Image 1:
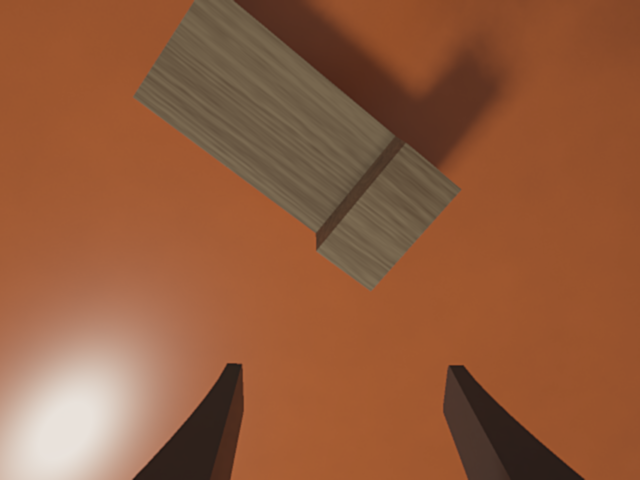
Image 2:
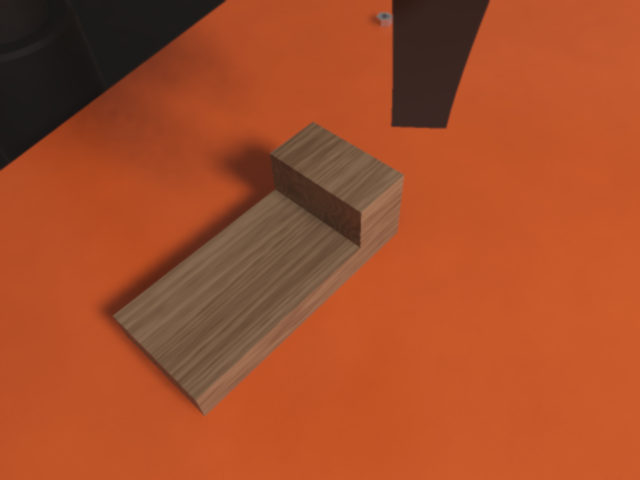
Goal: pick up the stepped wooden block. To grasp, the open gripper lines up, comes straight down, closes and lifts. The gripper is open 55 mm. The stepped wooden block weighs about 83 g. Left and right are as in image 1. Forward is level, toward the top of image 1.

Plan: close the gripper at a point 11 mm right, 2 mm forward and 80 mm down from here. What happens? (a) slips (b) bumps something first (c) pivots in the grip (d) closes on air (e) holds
a
